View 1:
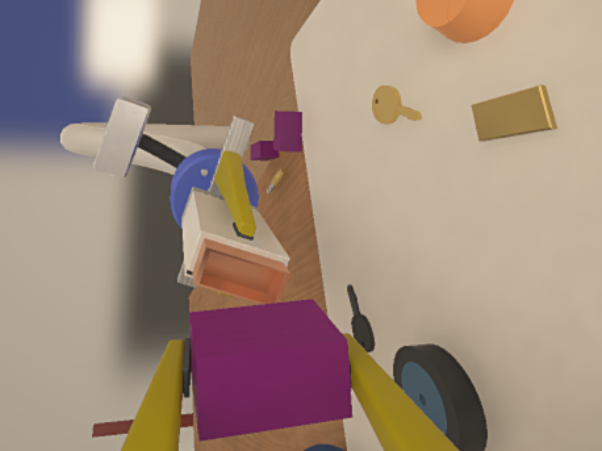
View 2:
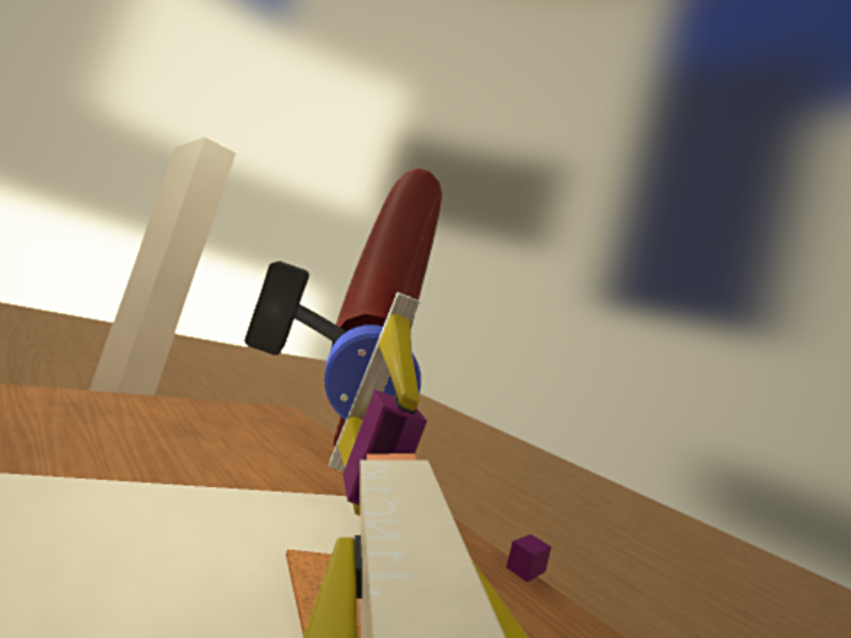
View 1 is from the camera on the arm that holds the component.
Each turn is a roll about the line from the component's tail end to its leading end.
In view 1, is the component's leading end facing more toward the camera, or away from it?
away
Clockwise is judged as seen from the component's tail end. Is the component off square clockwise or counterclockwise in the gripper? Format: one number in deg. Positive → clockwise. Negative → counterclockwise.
0
